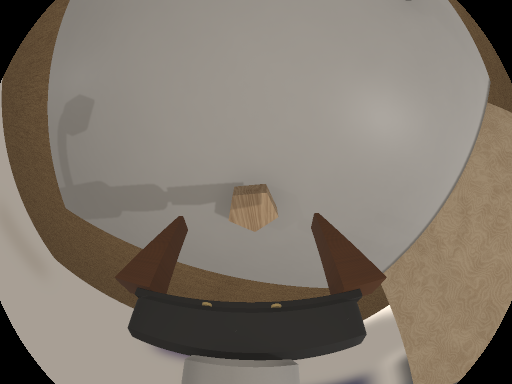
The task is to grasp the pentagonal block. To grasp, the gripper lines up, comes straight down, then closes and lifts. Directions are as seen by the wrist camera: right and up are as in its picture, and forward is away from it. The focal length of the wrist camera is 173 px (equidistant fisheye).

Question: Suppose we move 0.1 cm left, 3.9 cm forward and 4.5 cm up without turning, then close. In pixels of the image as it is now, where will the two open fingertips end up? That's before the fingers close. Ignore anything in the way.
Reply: [198, 175] and [299, 172]

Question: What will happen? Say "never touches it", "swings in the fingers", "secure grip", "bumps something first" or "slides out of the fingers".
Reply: never touches it

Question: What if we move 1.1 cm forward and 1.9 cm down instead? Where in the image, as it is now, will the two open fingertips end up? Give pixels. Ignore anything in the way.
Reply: [191, 240] and [307, 238]

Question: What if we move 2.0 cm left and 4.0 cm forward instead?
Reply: [183, 216] and [282, 214]
